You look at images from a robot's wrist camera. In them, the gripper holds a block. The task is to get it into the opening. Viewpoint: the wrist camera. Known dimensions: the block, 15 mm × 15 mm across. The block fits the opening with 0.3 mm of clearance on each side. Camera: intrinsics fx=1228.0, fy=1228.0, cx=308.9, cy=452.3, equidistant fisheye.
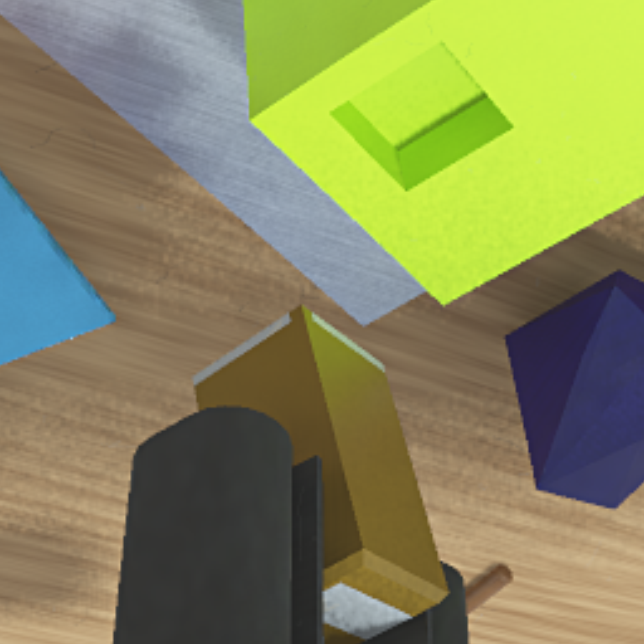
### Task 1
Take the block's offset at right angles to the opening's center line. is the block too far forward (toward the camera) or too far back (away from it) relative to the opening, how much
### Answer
too far back, 11.8 mm
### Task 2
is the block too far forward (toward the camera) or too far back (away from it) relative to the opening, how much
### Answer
too far back, 11.8 mm
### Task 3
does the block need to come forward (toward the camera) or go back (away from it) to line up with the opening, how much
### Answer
forward, 11.8 mm
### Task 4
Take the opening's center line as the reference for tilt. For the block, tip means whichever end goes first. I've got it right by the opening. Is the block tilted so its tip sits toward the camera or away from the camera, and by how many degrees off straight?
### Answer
Tip toward the camera, 4.3°
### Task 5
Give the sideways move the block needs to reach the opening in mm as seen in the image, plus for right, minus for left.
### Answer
+19.0 mm
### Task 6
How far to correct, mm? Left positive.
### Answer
-19.0 mm
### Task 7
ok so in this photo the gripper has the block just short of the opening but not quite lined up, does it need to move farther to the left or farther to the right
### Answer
farther to the right
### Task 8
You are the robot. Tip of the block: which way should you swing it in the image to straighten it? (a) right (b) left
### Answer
a
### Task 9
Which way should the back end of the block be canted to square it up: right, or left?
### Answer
It should be canted left.
